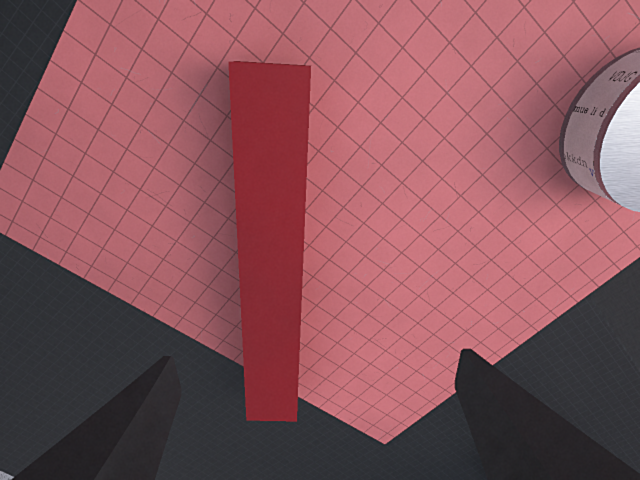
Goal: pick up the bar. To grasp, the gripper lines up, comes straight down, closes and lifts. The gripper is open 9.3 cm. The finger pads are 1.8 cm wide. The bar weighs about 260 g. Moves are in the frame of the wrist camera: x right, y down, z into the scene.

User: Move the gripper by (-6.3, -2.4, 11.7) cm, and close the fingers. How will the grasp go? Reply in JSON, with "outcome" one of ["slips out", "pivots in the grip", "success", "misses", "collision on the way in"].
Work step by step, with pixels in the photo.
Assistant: Open fingertips: (151, 271) and (293, 268)
Their height above the table: 1.4 cm
Way in: a finger hits the bar at (292, 271).
Answer: {"outcome": "collision on the way in"}

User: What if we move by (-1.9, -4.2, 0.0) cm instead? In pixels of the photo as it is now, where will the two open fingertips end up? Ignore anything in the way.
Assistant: (118, 248) and (399, 242)

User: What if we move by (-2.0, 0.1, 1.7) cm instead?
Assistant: (142, 360) and (388, 354)

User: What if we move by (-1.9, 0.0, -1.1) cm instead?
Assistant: (99, 387) and (409, 379)

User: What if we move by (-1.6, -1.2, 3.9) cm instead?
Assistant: (176, 312) and (387, 307)
